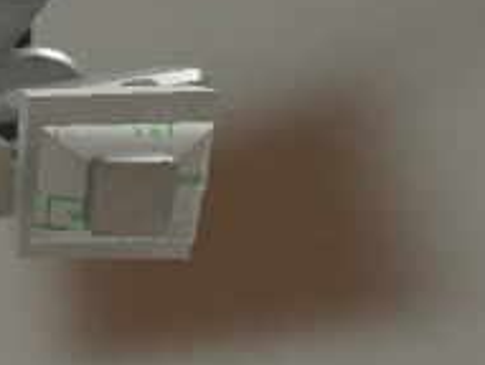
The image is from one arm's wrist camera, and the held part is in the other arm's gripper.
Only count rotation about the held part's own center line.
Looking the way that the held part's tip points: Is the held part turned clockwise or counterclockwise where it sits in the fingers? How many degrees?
Counterclockwise, 7°
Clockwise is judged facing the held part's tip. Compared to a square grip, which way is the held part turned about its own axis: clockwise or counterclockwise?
Clockwise
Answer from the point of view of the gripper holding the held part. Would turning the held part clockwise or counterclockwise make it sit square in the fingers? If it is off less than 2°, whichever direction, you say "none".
Clockwise
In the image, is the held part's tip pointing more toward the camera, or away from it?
Toward
